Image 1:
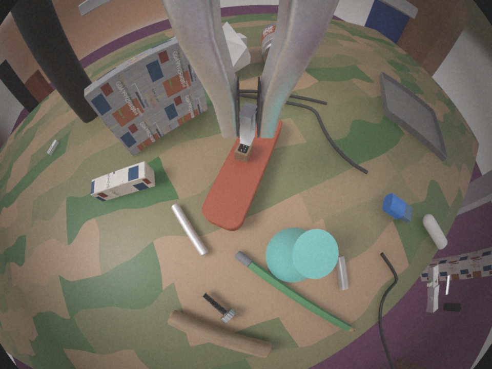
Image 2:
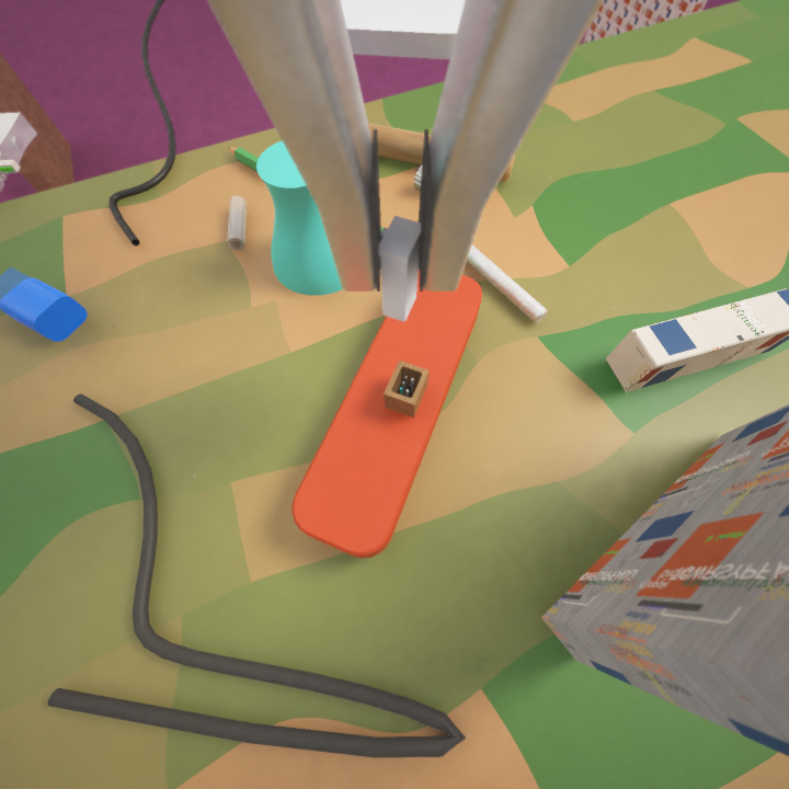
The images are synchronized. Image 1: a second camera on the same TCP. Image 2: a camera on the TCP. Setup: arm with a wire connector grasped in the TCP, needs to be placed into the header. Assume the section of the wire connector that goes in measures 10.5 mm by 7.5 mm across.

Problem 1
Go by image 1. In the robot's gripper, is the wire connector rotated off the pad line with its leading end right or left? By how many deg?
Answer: 0°
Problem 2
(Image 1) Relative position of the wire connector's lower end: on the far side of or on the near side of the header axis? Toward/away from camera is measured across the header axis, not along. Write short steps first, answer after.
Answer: Image 1: leading end at [247, 139], header at [244, 147]
Image 2: leading end at [399, 305], header at [406, 381]
Let g be the gap along the axis, d the offset away from image 1's camera, and s the offset to the right in image 1
s ≈ 2.6 mm
In image 1 it looks 5.6 mm out along the axis: 0.56 g + 0.83 d - 0.01 s = 5.6
In image 2 it looks 23.6 mm out along the axis: 0.46 g - 0.89 d + 0.01 s = 23.6
Solving: g = 27.9 mm, d = -12.1 mm
So: Near side
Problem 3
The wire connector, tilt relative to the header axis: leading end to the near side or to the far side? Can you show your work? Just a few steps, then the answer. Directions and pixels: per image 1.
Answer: If it were straight, the wire connector would be seen about 36° from end-on
It's seen about 38° from end-on
Its rear end leans 38 - 36 = 2° to the far side, so its leading end points to the near side
So: Near side
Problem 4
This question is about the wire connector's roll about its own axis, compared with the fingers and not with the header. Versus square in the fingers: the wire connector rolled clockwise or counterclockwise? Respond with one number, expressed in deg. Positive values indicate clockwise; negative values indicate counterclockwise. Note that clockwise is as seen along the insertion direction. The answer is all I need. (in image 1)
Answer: 22
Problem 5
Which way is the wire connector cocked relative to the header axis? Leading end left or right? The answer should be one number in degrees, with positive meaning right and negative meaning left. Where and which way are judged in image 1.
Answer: 1
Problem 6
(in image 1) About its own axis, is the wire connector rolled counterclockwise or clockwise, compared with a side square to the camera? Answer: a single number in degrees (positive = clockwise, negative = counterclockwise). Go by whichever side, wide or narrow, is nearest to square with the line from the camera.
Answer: 21
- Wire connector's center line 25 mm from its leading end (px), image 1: [247, 113]
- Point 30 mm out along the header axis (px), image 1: [244, 124]
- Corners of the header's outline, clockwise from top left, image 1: [242, 140], [250, 143], [246, 153], [237, 150]
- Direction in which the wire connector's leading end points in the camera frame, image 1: [0.00, 0.40, 0.92]
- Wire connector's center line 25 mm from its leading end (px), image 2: [400, 245]
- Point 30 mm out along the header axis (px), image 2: [407, 335]
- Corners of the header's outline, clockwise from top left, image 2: [401, 365], [422, 372], [411, 398], [390, 391]
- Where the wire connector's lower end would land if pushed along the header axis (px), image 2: [400, 353]
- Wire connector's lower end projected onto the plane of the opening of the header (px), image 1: [246, 159]
